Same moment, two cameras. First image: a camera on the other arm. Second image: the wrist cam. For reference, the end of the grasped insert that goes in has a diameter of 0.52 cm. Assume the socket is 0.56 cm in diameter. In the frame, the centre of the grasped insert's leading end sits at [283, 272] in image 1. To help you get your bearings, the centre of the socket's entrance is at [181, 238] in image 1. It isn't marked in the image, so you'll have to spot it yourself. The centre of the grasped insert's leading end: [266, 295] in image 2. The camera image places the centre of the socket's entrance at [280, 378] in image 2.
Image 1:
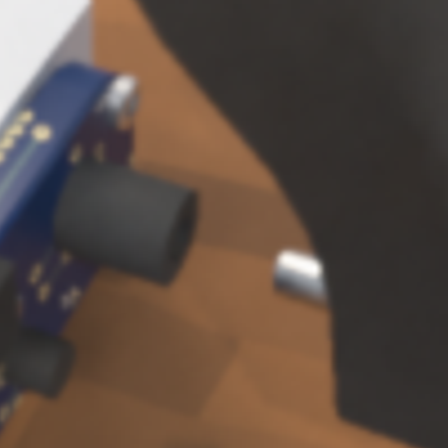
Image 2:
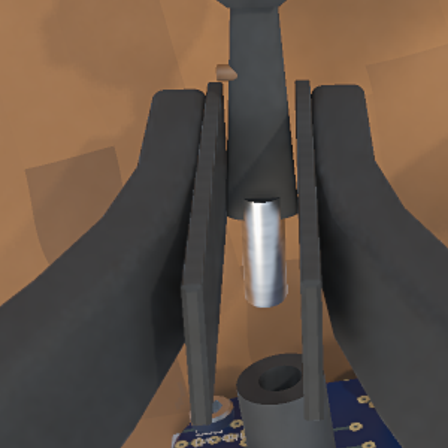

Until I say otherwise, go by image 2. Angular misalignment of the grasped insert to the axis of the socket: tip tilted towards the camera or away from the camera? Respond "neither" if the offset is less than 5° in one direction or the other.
Away
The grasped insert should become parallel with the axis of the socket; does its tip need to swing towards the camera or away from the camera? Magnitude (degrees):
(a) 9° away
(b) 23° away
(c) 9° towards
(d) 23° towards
c
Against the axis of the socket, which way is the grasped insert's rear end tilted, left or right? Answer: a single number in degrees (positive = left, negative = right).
-6
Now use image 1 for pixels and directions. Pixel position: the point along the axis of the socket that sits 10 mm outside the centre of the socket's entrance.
[267, 267]
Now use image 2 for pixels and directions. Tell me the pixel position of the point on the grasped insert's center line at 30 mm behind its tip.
[256, 74]
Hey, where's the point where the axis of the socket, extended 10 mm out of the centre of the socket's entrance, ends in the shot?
[268, 307]
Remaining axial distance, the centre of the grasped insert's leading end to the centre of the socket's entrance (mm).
11.8 mm
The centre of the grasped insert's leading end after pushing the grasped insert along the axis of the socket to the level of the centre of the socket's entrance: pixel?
[280, 378]
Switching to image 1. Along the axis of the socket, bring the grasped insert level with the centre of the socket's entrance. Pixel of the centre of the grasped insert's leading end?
[181, 238]
